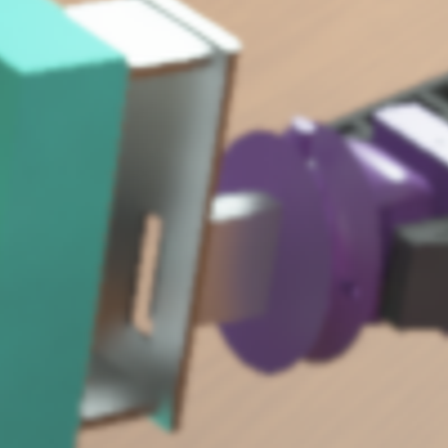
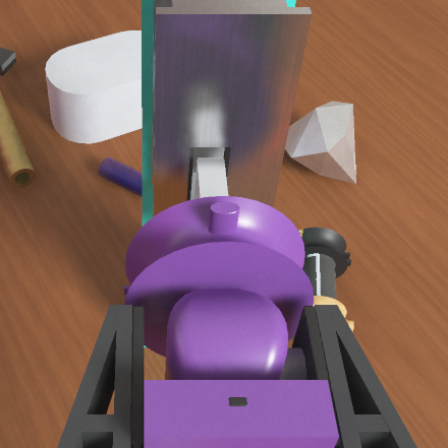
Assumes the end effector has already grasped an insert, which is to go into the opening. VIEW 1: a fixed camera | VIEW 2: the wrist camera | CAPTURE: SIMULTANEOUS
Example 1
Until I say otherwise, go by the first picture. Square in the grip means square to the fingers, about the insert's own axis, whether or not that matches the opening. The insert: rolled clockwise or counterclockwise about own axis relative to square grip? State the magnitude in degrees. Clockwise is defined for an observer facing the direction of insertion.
0°
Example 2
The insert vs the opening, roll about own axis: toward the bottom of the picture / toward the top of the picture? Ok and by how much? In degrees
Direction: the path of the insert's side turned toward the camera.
0°
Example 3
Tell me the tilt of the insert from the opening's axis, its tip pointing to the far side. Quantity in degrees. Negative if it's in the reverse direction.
0
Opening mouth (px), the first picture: [157, 273]
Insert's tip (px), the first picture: [163, 272]
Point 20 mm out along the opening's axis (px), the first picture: [247, 256]
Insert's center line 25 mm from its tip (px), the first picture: [275, 251]
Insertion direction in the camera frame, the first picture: [-0.82, 0.22, -0.53]
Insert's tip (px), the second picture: [207, 187]
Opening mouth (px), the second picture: [207, 183]
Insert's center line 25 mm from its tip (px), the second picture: [215, 275]
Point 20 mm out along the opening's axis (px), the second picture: [212, 251]
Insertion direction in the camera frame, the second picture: [0.00, -0.70, 0.71]
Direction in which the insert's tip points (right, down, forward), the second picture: [0.00, -0.70, 0.71]
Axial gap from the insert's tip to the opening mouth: 1 mm
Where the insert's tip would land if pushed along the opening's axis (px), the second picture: [207, 183]
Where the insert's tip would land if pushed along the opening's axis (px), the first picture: [157, 273]
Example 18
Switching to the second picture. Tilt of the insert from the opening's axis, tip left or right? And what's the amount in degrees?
0°
